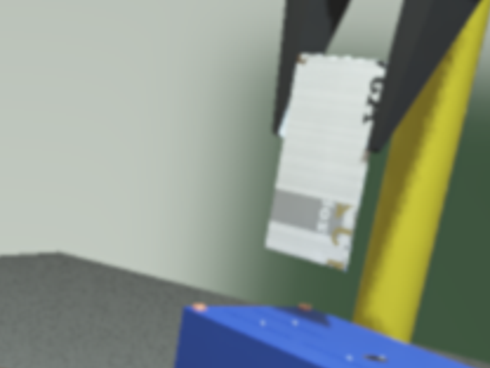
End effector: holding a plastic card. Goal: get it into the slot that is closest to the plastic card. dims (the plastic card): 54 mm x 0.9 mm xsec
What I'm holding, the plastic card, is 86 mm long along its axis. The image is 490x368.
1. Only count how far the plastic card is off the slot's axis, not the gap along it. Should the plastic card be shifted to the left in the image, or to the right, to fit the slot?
It should be shifted to the left.
